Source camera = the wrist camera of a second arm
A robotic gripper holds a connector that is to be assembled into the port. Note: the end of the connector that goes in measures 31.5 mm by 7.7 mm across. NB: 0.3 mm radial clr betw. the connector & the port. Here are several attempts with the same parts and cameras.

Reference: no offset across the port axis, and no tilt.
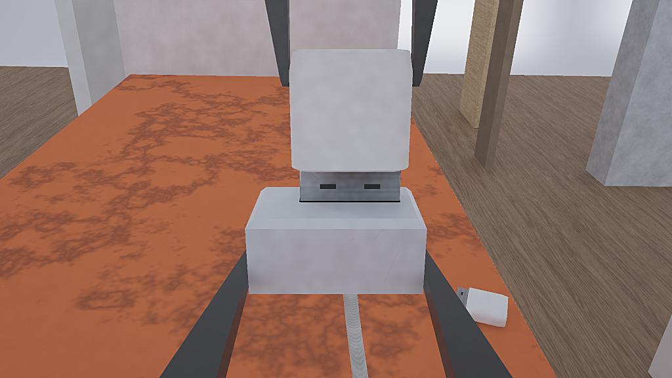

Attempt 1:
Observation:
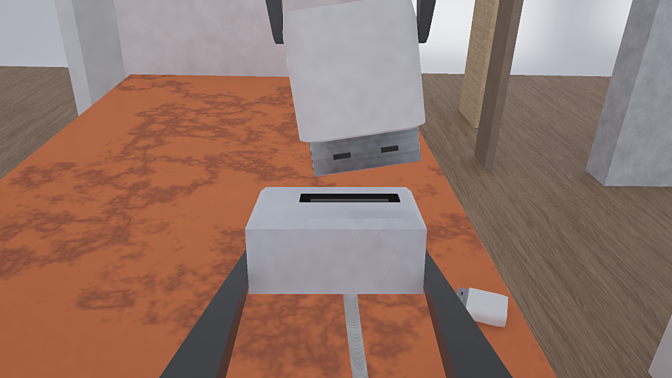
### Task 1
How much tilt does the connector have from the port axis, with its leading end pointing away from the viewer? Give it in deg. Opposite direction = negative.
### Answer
0
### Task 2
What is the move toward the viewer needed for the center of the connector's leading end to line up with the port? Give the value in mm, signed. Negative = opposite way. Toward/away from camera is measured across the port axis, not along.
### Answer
-8.6
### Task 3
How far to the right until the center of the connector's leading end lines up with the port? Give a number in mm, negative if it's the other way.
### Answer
-5.1
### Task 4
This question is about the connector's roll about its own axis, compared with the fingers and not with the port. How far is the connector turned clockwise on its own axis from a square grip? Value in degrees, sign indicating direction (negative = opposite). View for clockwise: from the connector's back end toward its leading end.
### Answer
0

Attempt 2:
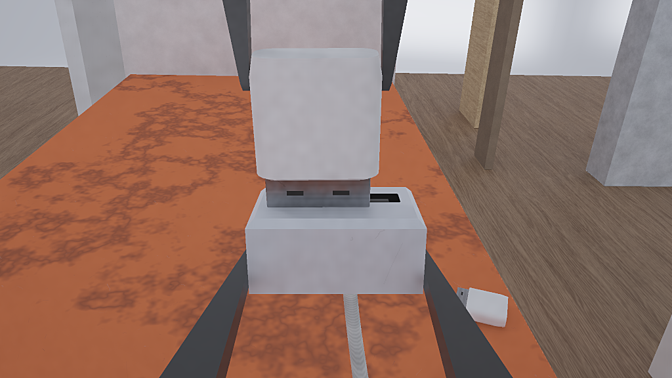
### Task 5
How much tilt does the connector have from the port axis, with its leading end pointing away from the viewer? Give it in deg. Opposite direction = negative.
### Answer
8
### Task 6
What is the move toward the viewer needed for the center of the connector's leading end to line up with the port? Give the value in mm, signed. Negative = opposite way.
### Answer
-5.4
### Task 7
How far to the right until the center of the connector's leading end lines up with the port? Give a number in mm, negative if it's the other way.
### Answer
9.8
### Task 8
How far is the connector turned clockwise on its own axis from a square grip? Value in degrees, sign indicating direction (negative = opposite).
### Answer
0

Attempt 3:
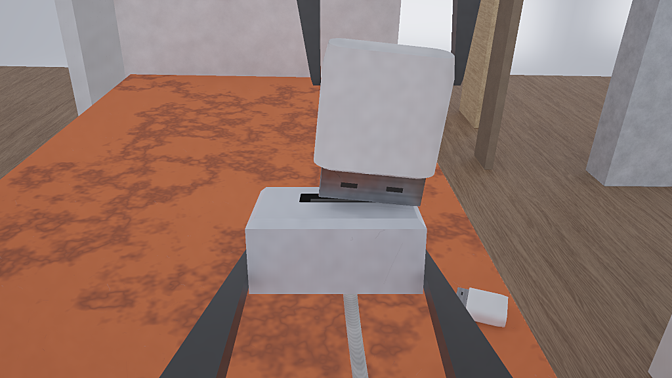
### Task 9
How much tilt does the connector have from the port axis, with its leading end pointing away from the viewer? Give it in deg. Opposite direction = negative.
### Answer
8
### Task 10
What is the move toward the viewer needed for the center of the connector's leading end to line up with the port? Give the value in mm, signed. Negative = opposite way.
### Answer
-4.4
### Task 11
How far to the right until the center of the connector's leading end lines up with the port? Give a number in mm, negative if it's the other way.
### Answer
-6.2
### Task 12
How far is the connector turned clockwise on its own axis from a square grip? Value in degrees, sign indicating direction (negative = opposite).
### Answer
0

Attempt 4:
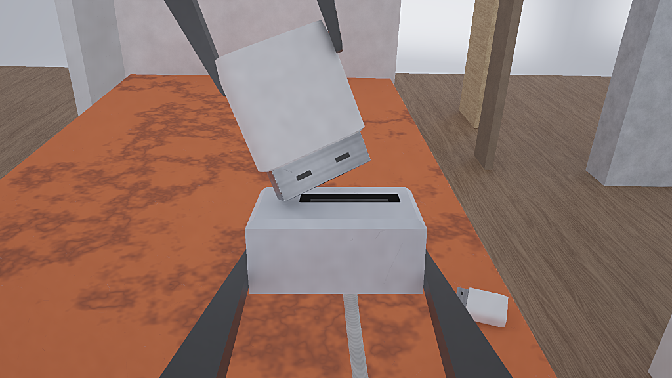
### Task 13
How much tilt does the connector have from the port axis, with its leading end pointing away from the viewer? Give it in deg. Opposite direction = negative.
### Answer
-5
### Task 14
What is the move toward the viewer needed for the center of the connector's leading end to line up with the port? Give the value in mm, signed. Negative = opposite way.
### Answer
0.0
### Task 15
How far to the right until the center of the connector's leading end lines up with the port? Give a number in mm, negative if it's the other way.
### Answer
7.9
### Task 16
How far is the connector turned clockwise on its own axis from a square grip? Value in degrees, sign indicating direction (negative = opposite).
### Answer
-24

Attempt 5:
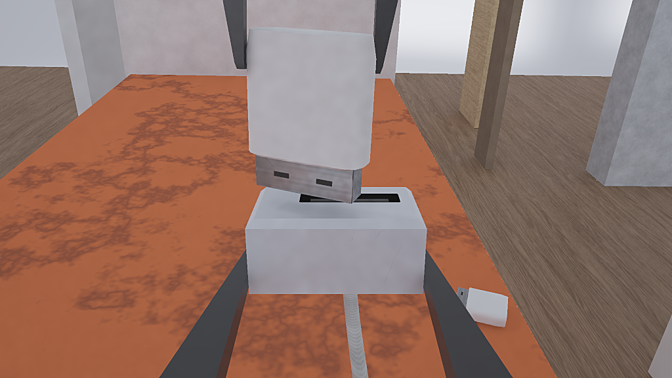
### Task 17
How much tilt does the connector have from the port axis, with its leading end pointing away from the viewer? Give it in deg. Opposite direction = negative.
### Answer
3
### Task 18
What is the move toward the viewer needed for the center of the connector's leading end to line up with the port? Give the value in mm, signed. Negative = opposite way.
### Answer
-9.1
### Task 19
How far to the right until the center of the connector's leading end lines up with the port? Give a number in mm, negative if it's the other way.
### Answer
13.0
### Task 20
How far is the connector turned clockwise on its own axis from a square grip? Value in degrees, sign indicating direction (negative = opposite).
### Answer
22
